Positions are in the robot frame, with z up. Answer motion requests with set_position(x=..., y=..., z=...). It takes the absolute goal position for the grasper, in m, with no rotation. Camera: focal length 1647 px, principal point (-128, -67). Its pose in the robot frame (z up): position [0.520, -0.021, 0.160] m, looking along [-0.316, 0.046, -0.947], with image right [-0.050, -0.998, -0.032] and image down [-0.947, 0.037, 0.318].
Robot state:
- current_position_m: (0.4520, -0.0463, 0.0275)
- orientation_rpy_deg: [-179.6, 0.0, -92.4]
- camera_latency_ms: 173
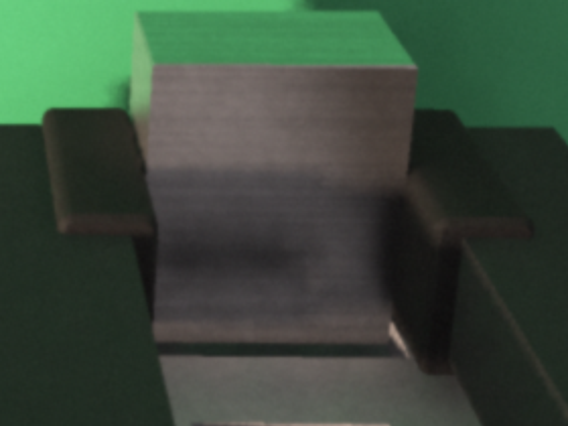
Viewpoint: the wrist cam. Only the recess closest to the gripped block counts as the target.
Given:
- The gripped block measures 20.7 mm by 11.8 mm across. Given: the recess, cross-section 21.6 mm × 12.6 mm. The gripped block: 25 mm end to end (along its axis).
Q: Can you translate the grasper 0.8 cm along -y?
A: set_position(x=0.4520, y=-0.0543, z=0.0275)

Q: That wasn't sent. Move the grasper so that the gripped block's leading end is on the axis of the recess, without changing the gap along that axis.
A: set_position(x=0.4520, y=-0.0463, z=0.0278)
